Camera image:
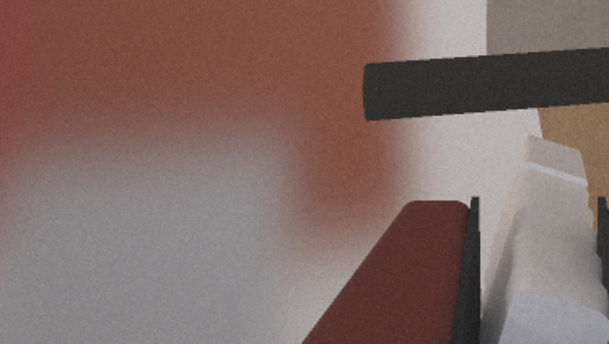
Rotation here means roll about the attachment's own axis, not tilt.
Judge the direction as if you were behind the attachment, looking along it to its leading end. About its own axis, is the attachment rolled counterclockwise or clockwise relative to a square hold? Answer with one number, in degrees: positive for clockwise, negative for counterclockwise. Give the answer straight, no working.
+17.7
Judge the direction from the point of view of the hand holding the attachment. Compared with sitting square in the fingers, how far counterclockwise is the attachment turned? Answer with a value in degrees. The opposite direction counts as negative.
-17.7
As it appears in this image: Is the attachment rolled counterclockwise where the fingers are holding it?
no
